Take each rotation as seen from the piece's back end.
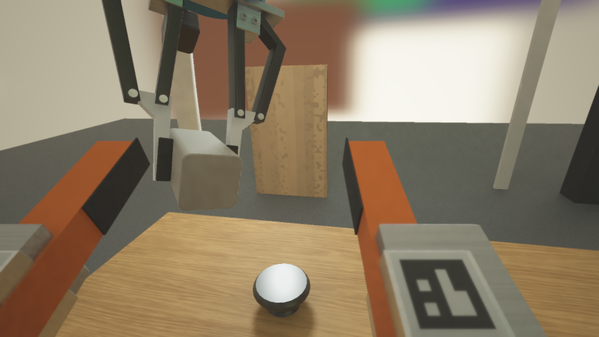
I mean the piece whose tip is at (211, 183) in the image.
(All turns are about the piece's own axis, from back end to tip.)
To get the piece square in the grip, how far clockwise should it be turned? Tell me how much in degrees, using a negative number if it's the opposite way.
-2
